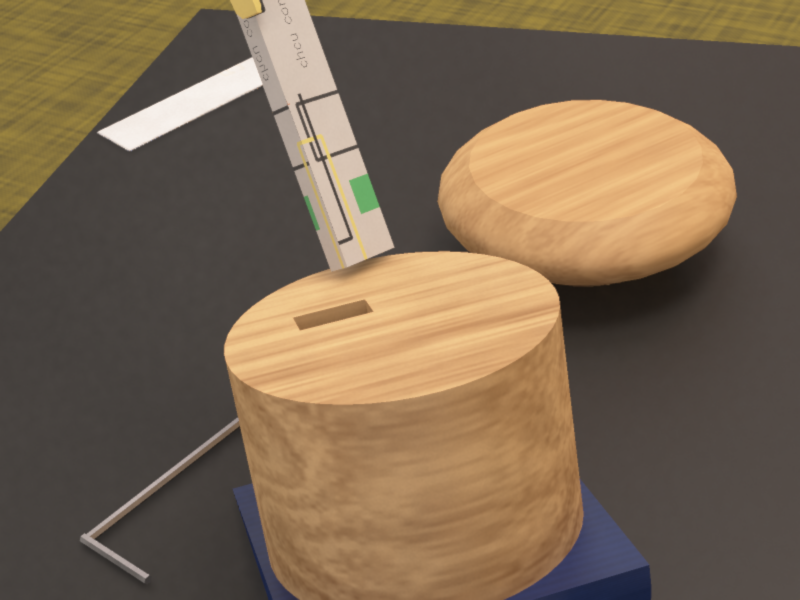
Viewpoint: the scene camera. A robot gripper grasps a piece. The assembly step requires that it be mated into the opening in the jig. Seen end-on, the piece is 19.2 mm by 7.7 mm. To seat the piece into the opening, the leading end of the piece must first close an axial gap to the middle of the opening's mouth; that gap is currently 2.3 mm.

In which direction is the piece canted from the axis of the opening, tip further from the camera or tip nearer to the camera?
Nearer
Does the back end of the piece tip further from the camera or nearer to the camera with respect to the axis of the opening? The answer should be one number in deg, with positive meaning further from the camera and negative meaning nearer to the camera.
19
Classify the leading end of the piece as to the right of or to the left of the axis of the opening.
Right
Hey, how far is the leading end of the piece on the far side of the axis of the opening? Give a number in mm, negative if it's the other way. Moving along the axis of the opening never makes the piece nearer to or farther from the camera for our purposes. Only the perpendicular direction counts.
29.7
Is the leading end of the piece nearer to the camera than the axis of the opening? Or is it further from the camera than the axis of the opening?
Further
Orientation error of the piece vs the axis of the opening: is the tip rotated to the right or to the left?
Right
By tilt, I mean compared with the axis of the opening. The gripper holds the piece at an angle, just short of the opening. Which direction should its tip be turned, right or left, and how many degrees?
Left, 10 degrees
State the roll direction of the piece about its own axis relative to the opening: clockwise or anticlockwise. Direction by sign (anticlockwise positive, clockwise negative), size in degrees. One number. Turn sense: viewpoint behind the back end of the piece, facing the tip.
31
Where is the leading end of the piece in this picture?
[363, 259]
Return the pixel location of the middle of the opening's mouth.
[332, 314]
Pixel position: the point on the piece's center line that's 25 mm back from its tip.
[333, 178]
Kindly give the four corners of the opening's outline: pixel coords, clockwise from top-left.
[292, 317], [365, 299], [373, 311], [299, 330]
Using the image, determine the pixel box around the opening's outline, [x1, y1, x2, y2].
[292, 299, 373, 330]
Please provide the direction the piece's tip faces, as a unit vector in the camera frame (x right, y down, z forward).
[0.34, 0.94, 0.09]
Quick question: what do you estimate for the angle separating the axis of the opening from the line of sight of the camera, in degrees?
66
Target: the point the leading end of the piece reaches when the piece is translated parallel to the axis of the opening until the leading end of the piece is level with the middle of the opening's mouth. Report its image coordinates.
[364, 266]
